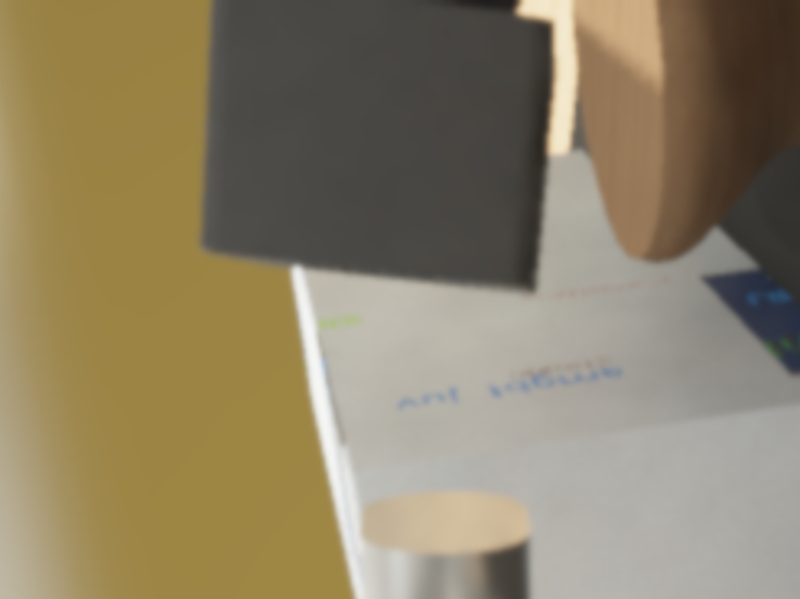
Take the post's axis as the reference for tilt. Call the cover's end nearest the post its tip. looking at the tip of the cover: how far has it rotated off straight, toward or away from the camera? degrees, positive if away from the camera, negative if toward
-7°

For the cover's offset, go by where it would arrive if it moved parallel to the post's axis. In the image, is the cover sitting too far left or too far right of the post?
Left

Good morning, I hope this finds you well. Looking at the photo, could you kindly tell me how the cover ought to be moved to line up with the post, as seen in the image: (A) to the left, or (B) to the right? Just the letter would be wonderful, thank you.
B

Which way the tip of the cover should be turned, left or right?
It should be turned to the right.

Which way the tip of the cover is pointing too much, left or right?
It points too much to the left.

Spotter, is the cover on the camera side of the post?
No

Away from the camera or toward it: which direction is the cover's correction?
Toward the camera.

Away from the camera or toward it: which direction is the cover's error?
Away from the camera.
